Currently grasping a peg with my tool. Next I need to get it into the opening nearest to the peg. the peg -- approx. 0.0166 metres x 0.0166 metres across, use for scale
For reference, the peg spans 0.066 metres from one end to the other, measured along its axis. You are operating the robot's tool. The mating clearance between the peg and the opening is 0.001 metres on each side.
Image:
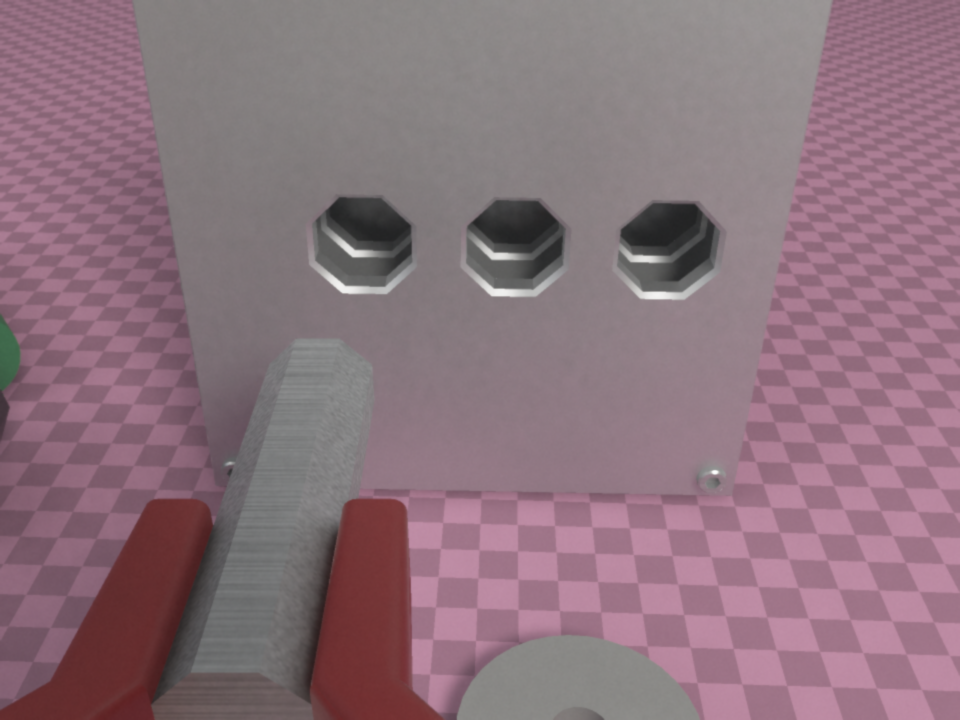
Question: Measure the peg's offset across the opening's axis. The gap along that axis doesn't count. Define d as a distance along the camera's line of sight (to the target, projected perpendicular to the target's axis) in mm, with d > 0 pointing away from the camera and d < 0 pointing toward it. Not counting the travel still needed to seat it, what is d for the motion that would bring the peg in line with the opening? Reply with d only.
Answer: -8.5

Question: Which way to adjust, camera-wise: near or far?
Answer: Near.

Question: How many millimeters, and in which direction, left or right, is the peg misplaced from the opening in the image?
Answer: 0.7 mm, left
